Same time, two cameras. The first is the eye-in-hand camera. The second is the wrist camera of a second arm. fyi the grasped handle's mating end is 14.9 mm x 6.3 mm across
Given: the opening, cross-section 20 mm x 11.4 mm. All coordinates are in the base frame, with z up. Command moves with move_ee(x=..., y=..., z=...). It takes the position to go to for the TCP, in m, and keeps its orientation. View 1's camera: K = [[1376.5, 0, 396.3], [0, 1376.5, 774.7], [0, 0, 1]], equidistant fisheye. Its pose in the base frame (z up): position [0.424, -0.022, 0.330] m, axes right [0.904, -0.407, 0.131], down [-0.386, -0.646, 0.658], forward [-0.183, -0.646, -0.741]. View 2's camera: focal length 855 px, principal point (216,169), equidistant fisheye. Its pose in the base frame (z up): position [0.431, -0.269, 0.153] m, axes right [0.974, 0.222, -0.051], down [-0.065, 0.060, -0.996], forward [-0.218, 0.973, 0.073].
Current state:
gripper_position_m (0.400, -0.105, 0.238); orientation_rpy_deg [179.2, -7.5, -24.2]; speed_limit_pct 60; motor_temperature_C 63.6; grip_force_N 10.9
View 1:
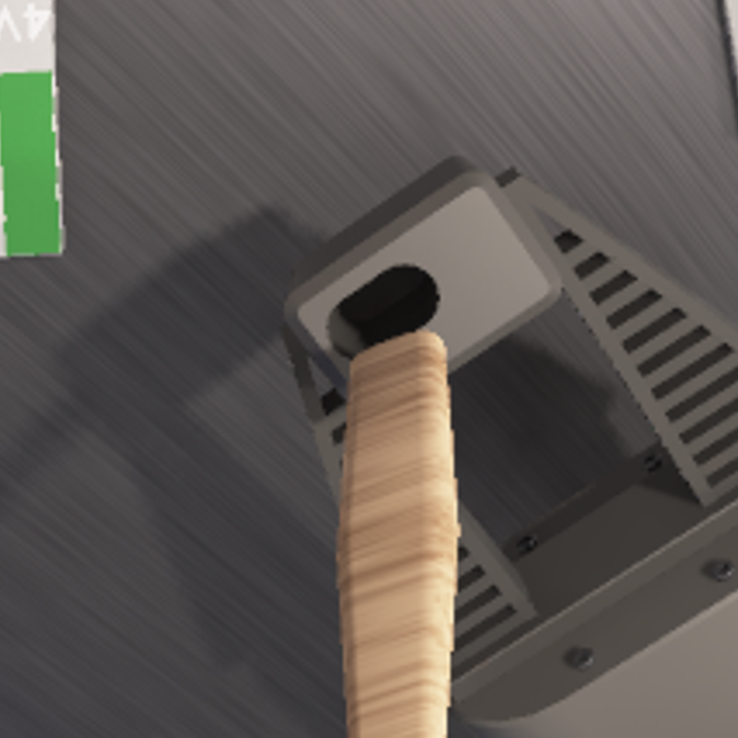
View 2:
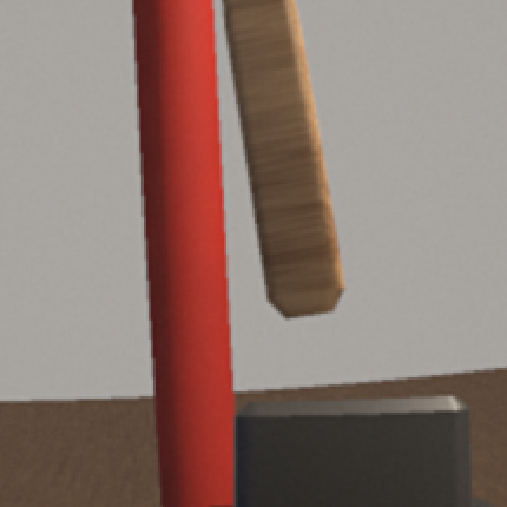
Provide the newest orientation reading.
[179.2, -7.5, -24.2]
